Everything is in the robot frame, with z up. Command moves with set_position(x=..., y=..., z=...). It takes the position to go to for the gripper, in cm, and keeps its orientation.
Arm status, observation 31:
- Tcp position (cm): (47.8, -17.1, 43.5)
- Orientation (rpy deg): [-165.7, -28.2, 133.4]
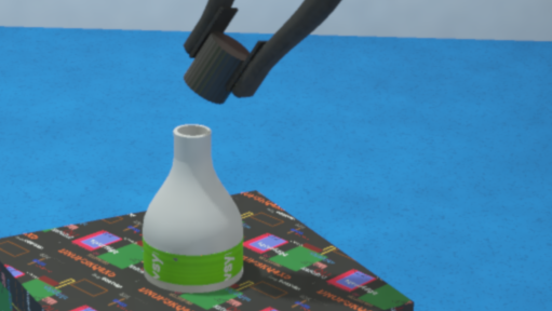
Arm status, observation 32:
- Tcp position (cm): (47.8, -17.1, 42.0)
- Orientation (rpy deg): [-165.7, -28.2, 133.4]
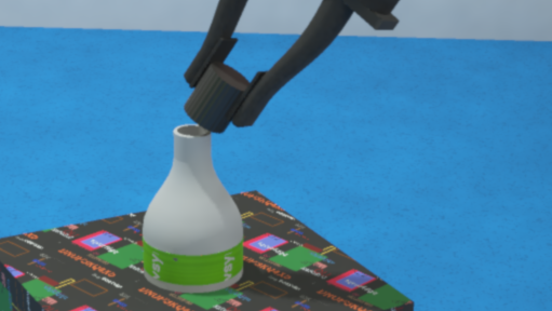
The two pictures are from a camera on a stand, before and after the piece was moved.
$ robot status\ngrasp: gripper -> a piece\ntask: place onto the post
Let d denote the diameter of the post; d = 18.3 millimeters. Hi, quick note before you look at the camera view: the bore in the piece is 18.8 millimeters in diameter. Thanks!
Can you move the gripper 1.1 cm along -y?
set_position(x=47.8, y=-18.2, z=42.0)
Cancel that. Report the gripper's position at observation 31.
(47.8, -17.1, 43.5)
